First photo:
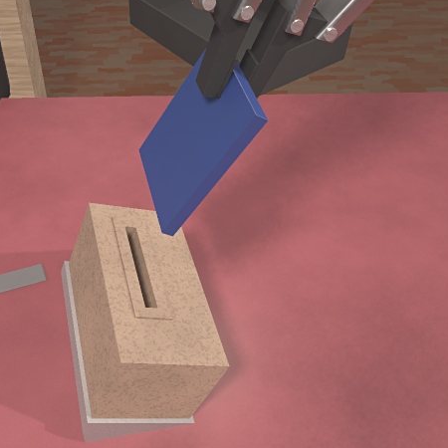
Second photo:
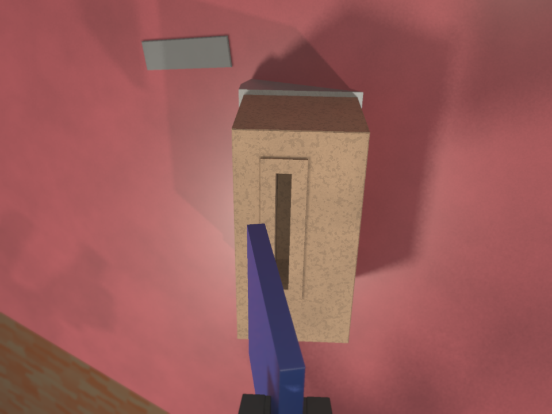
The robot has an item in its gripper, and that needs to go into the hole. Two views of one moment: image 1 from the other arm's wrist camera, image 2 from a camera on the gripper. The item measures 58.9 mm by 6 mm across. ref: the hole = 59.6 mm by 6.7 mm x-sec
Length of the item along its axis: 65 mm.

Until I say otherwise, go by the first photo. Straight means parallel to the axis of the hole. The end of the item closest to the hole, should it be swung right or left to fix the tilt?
It should be swung right.
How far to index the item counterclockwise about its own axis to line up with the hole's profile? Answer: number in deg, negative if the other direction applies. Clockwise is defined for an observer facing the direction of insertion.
0
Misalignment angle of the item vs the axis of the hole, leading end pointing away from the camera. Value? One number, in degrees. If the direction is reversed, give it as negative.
-4
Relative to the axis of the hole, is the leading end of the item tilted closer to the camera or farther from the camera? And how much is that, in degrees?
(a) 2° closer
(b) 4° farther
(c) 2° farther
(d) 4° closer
d
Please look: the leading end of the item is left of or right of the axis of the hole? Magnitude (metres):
left, 0.009 m
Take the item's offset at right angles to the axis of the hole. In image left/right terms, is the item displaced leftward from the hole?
Yes
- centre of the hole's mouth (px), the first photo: [140, 264]
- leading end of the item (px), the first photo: [154, 190]
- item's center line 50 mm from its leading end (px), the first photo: [217, 104]
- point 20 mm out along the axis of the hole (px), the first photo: [153, 237]
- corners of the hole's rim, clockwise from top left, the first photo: [125, 225], [136, 227], [157, 307], [145, 307]
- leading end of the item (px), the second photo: [256, 292]
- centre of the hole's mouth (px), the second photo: [282, 235]
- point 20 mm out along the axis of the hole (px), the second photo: [280, 260]
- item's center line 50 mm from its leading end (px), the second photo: [279, 405]
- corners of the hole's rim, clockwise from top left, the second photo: [275, 173], [291, 174], [288, 289], [274, 289]
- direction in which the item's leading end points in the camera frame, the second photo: [-0.16, -0.49, 0.86]
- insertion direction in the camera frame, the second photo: [0.04, -0.46, 0.89]
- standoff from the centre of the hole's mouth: 0.046 m
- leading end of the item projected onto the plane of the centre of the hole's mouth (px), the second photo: [264, 229]
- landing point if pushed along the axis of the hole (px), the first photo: [125, 259]
